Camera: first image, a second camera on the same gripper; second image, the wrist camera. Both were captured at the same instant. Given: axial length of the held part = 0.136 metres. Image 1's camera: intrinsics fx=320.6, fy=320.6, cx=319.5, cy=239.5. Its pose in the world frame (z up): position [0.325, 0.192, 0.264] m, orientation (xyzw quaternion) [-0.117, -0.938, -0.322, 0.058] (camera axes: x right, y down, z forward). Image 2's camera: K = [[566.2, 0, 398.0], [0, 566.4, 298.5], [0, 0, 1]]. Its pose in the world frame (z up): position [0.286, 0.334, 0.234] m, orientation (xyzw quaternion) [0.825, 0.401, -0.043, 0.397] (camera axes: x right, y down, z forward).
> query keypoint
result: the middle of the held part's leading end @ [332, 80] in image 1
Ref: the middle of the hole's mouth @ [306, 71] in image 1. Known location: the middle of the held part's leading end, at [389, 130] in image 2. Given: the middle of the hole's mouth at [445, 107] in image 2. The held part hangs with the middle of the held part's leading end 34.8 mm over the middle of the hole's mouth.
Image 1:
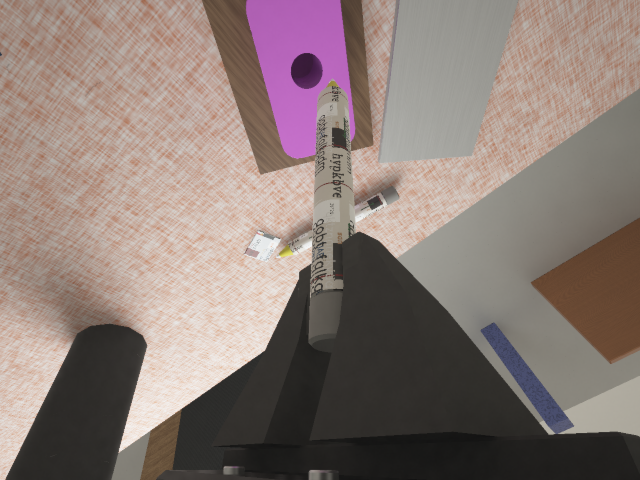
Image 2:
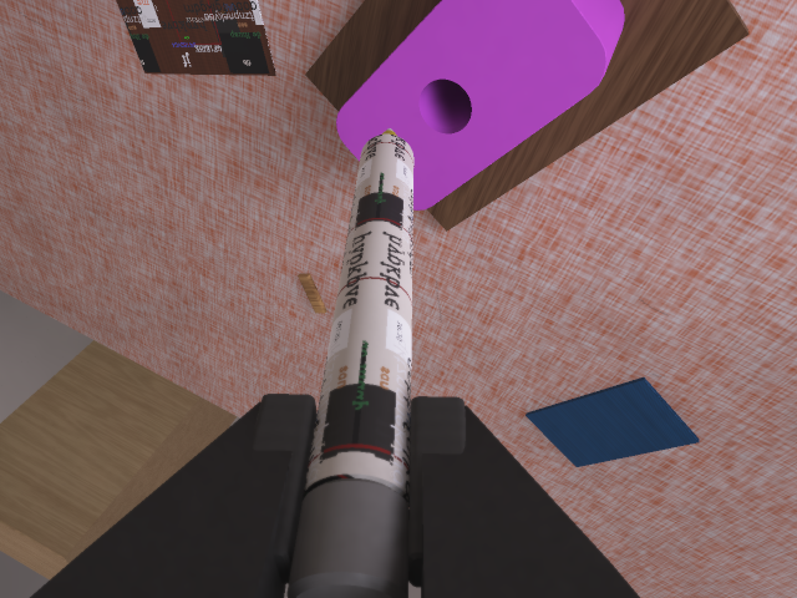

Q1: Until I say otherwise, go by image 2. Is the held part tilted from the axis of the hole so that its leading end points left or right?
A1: Left

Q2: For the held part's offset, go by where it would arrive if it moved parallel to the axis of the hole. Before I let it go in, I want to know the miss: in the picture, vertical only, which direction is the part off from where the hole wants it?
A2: Up
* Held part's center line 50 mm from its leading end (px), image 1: [333, 142]
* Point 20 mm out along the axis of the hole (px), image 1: [312, 77]
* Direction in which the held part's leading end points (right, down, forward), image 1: [0.02, -0.82, 0.57]
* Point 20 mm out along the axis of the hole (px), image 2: [424, 131]
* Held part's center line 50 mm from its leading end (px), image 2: [381, 219]
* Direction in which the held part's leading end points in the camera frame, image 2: [0.03, -0.65, 0.76]
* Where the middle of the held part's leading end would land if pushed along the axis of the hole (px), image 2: [429, 88]
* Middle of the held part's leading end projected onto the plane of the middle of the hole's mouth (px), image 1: [320, 68]

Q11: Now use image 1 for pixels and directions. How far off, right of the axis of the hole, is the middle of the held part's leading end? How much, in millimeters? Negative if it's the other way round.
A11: 8.1

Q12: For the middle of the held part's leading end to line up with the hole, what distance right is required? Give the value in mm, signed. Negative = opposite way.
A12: -8.1

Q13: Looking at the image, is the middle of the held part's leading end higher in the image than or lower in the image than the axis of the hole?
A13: Higher
